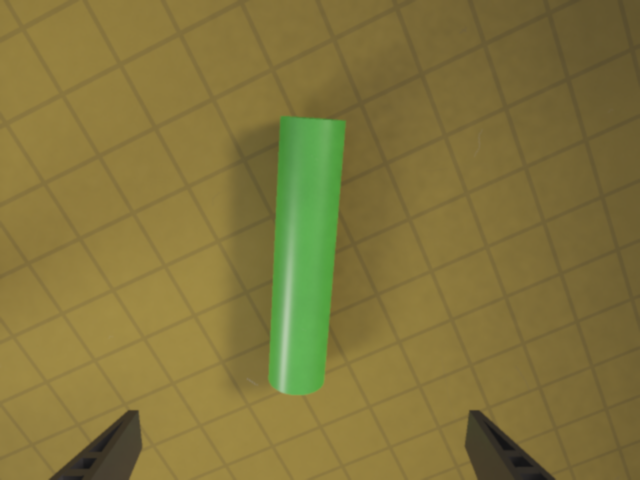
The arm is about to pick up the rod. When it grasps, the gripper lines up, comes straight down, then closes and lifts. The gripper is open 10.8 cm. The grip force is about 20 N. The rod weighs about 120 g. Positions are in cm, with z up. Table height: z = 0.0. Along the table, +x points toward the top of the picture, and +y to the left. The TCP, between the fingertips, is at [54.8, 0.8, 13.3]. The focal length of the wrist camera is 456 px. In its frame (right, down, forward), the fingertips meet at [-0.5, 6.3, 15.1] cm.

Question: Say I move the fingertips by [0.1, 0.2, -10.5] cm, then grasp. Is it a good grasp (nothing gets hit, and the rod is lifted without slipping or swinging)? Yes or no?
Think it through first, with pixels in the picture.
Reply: Open fingertips: [204, 297] and [400, 298]
Their height above the table: 2.8 cm
Way in: clear.
The fingers overlap it by 0.6 cm from their tips.
They meet a corner or a slope.
That's too steep for friction to hold.
Answer: No

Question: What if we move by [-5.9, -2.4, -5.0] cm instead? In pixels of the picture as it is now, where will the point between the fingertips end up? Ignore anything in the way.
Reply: [357, 462]

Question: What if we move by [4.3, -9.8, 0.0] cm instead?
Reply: [620, 306]

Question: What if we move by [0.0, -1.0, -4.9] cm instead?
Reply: [328, 351]

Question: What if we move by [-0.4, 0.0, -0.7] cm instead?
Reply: [305, 424]

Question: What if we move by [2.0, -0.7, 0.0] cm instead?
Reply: [326, 376]
